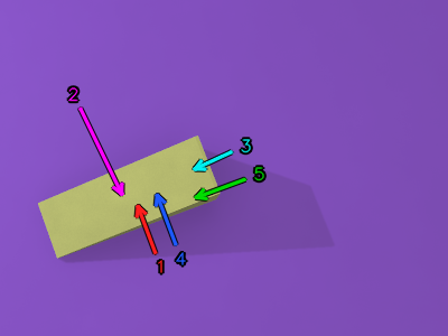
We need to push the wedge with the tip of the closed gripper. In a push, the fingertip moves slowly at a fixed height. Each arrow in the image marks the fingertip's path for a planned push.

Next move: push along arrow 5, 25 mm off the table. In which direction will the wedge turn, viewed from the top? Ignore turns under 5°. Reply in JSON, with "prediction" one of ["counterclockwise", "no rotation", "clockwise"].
{"prediction": "clockwise"}
